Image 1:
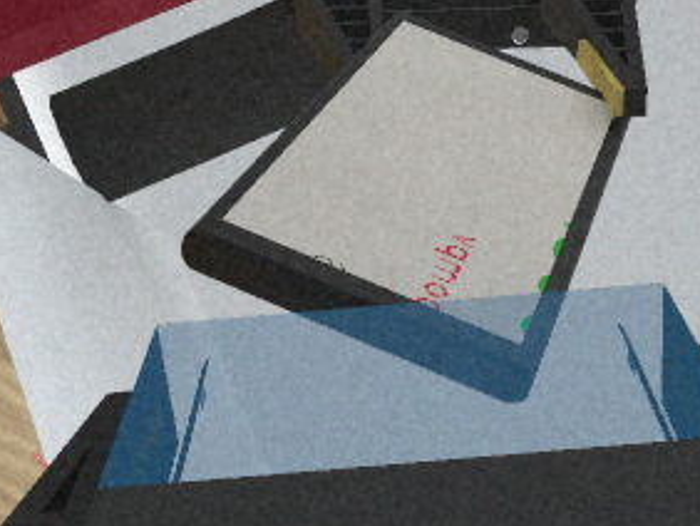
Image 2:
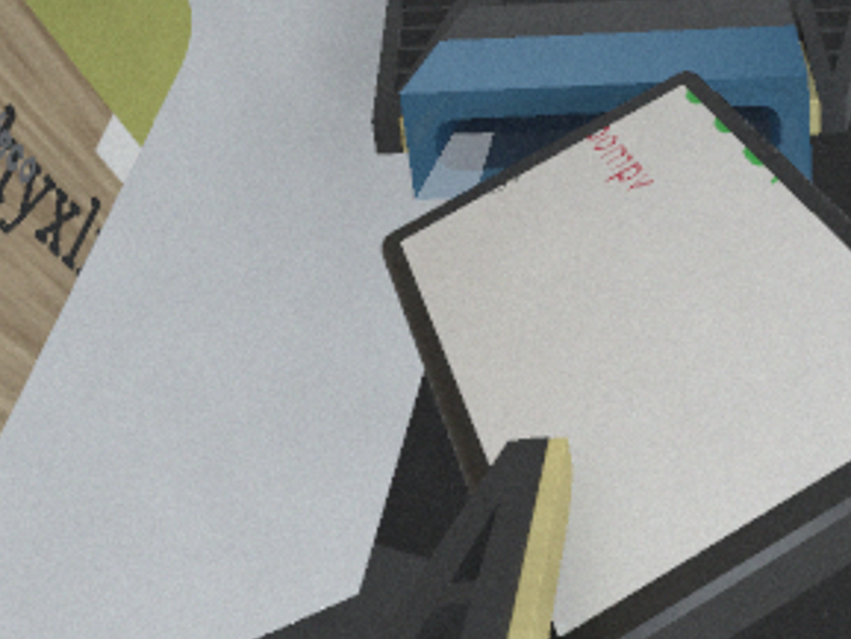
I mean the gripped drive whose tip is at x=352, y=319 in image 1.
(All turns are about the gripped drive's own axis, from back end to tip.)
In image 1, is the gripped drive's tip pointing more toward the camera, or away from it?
Toward
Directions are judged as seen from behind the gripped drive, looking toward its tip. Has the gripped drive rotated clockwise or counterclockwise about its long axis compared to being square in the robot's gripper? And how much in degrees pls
Counterclockwise, 18.0°
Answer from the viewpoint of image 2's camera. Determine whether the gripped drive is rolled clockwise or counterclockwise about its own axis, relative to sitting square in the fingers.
Counterclockwise
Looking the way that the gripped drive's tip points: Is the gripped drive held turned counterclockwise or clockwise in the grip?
Counterclockwise
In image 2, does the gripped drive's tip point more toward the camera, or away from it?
Away
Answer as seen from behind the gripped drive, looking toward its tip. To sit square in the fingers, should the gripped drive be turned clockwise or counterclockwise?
Clockwise
